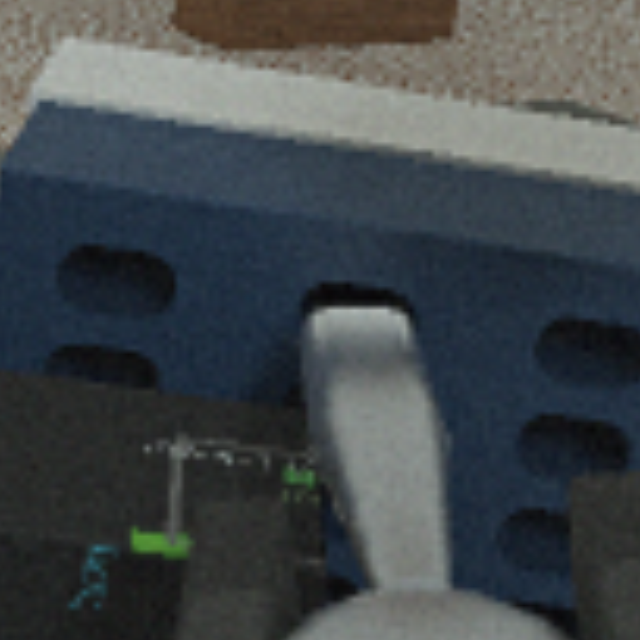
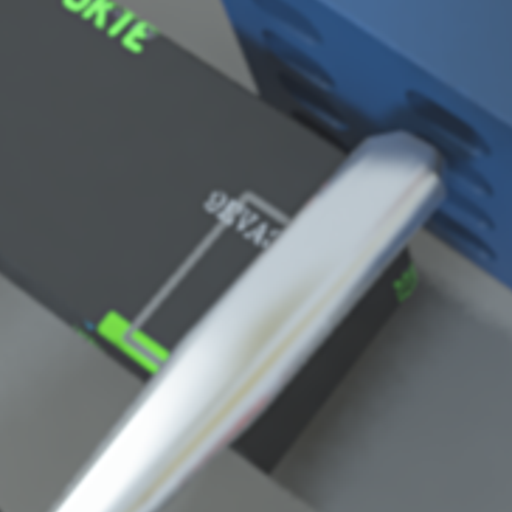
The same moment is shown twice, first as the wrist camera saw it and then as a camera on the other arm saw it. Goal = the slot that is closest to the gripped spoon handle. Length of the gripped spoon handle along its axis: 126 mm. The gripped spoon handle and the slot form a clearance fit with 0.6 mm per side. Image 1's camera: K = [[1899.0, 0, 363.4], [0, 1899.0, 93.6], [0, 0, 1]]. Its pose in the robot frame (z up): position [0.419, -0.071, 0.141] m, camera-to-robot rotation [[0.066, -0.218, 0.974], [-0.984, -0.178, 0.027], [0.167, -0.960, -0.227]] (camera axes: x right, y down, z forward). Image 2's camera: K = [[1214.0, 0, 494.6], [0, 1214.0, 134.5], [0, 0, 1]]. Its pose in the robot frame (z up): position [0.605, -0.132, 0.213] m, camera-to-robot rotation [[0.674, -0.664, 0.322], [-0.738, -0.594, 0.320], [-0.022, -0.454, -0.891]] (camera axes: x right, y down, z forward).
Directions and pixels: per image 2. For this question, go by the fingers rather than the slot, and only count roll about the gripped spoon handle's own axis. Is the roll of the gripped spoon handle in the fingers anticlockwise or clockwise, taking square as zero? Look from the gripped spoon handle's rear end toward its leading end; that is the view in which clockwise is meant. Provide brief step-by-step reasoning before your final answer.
Across its leading end, its midline runs from (398, 136) to (445, 163)
Square in the fingers, that would run from (398, 138) to (445, 161)
So it's rolled about 5° clockwise
So: clockwise
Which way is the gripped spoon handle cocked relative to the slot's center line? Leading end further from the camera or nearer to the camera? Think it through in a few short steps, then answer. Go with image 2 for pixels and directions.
If it were straight, the gripped spoon handle would be seen about 72° from end-on
It's seen about 67° from end-on
Its rear end leans 72 - 67 = 5° nearer to the camera, so its leading end points further from the camera
So: further
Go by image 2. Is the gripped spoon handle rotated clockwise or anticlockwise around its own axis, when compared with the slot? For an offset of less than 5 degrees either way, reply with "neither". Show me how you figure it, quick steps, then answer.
Across its leading end, its midline runs from (398, 136) to (445, 163)
Matched to the slot, that would run from (397, 134) to (446, 165)
So it's rolled about 9° anticlockwise
So: anticlockwise
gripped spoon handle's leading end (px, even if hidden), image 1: (355, 332)
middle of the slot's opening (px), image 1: (356, 318)
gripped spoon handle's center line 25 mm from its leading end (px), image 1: (367, 389)
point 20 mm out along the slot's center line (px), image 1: (360, 375)
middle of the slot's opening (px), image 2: (447, 124)
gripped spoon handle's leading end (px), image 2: (421, 149)
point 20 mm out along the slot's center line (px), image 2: (360, 225)
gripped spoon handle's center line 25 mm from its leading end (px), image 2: (309, 276)
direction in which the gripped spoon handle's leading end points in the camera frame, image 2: [0.58, -0.68, 0.44]
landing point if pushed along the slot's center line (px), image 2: (445, 122)
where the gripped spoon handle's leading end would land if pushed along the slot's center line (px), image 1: (354, 317)
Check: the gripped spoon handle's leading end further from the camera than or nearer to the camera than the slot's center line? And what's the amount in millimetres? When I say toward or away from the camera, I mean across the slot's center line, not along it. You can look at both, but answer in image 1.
0.3 mm nearer
